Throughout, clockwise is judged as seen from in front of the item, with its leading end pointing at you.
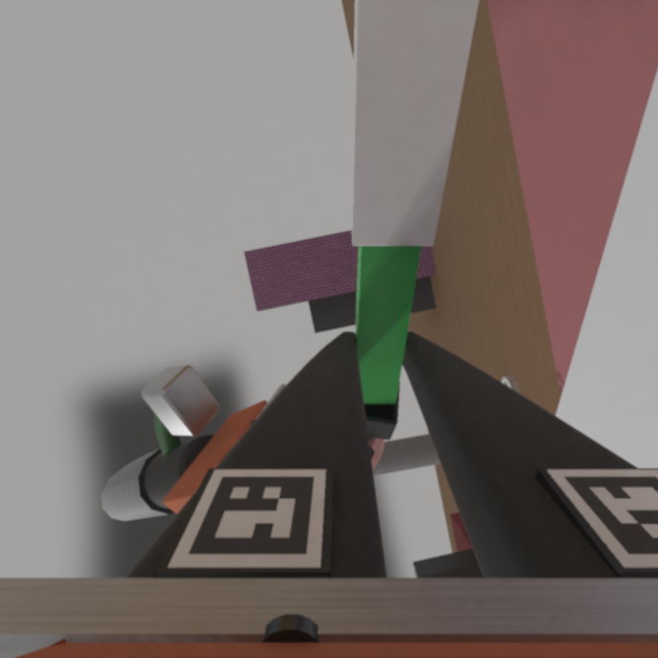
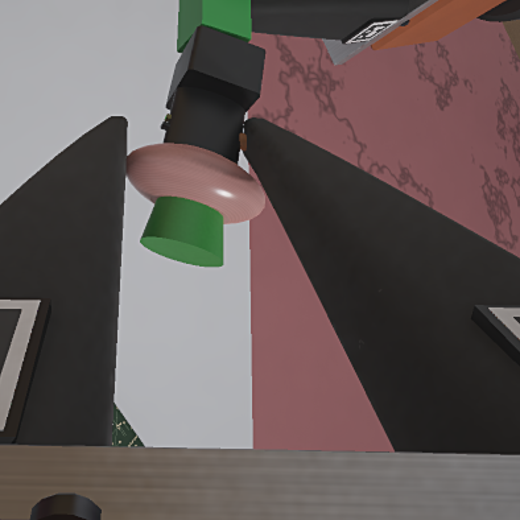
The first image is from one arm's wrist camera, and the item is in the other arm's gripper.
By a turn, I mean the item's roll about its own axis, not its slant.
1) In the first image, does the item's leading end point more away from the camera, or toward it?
Toward

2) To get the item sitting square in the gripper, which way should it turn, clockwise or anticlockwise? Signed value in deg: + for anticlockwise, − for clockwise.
-15
